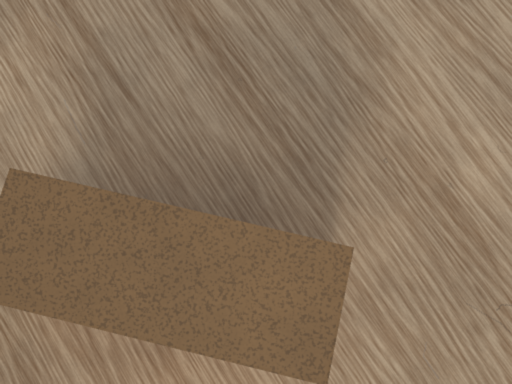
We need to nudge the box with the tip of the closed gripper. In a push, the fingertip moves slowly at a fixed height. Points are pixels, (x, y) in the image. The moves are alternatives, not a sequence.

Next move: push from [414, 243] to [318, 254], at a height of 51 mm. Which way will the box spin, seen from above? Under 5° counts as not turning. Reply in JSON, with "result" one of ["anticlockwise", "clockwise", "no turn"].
{"result": "no turn"}

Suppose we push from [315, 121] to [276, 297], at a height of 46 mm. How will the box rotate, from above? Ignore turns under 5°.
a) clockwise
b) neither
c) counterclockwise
a

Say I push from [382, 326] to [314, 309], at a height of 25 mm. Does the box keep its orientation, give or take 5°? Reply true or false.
true

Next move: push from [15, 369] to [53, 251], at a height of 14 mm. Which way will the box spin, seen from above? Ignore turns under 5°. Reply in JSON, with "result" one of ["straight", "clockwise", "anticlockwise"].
{"result": "clockwise"}

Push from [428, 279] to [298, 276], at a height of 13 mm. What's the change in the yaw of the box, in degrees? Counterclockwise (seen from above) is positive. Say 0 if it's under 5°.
0
